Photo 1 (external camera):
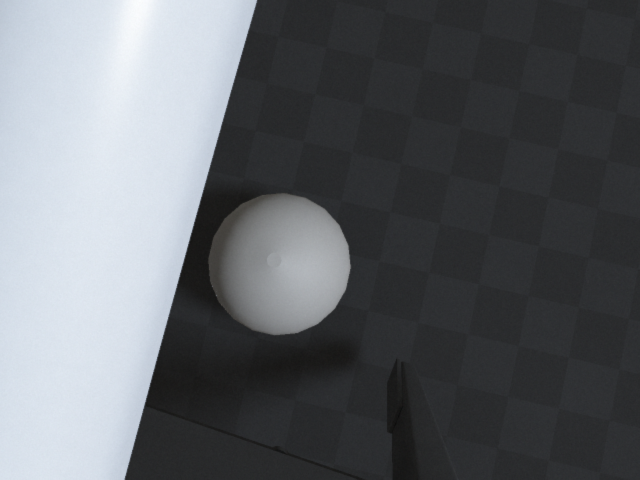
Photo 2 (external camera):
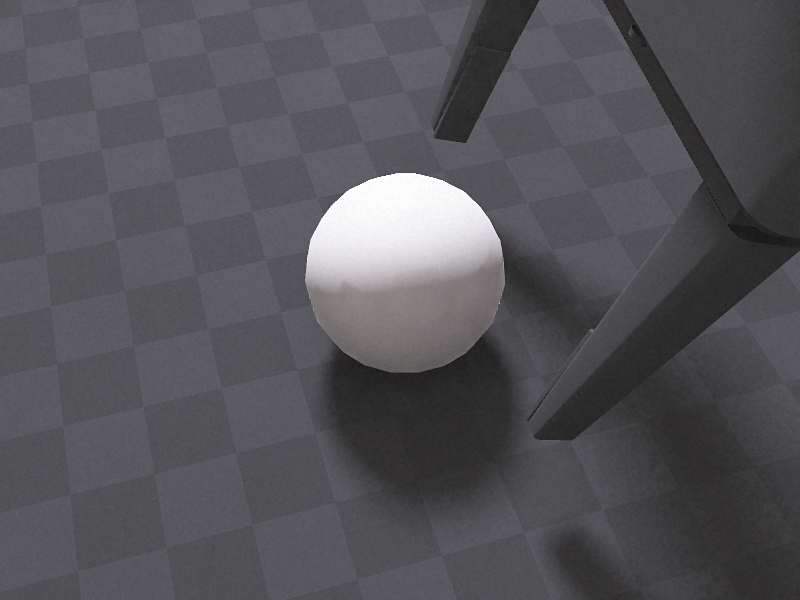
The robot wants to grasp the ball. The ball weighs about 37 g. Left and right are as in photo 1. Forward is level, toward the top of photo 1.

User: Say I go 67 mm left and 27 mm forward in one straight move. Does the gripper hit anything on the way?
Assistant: Yes.
